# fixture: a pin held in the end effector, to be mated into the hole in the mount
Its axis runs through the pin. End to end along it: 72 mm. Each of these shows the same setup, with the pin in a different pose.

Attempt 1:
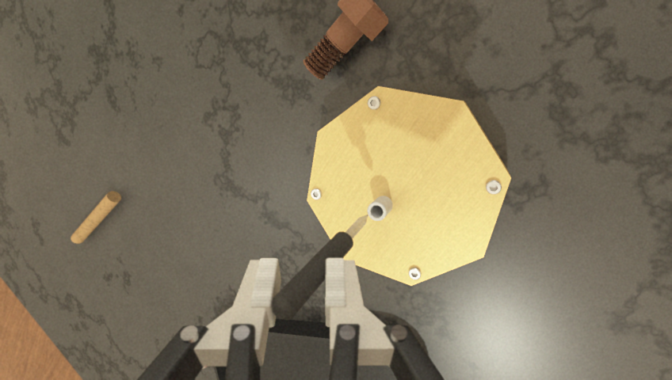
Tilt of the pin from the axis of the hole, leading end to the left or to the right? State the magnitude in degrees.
6 deg right
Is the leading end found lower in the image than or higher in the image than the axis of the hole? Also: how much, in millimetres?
0 mm
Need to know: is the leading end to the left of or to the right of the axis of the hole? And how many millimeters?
2 mm left
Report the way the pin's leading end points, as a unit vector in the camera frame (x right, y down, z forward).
[0.48, -0.38, 0.80]

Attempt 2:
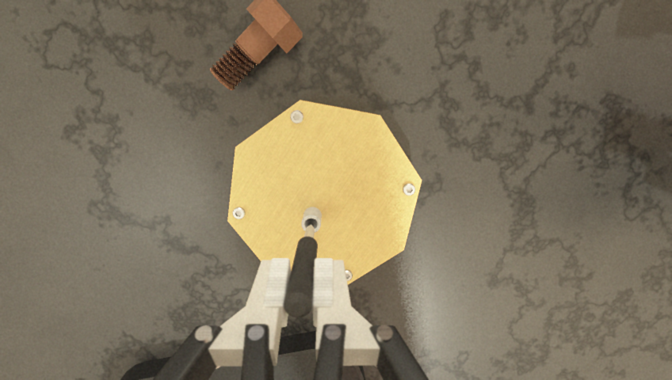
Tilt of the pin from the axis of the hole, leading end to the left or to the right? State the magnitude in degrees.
0 deg
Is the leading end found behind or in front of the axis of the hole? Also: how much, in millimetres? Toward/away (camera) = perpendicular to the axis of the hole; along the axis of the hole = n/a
0 mm
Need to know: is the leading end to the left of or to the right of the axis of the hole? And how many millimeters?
0 mm
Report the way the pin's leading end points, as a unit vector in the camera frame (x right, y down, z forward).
[-0.01, -0.26, 0.97]
